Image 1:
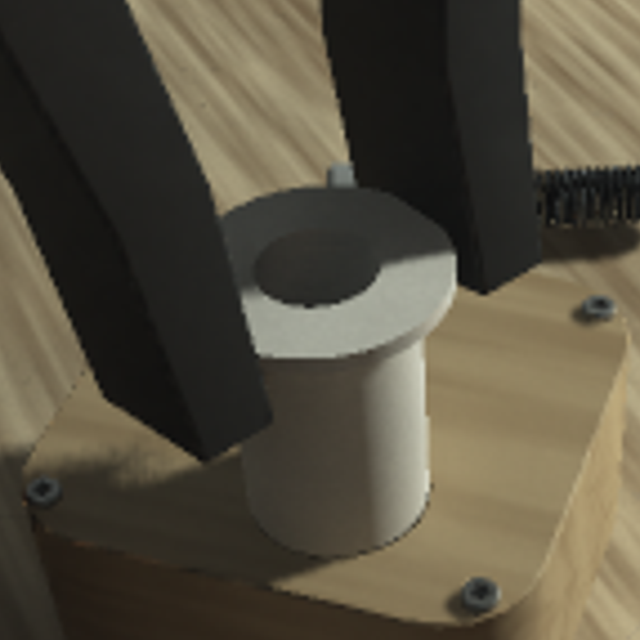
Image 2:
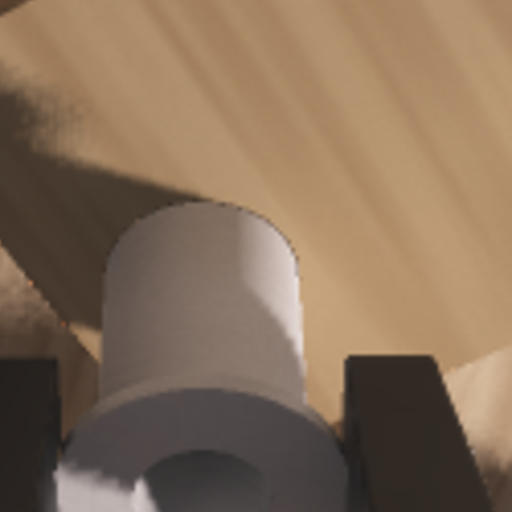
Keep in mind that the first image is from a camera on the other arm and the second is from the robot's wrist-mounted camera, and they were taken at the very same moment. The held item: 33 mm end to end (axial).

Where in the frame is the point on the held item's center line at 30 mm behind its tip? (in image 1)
[318, 286]
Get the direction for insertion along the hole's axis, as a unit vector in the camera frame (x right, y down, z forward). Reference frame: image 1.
[0.02, 0.59, 0.80]
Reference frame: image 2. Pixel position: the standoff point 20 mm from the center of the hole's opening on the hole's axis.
[202, 407]
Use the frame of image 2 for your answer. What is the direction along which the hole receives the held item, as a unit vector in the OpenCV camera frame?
[-0.01, -0.61, 0.79]
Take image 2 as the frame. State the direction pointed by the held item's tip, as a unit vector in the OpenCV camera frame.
[-0.01, -0.61, 0.79]
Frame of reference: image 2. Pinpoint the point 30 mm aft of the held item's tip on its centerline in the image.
[202, 480]
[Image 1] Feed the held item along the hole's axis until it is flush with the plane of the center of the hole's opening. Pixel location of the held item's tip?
[338, 489]
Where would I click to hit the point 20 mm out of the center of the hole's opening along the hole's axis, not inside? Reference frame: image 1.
[326, 359]
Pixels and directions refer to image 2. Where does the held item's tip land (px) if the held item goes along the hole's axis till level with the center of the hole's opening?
[201, 280]
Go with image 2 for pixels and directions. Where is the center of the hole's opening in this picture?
[202, 280]
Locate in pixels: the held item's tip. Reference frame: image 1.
[338, 488]
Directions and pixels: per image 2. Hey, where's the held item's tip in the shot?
[201, 281]
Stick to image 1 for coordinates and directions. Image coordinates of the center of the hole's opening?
[339, 489]
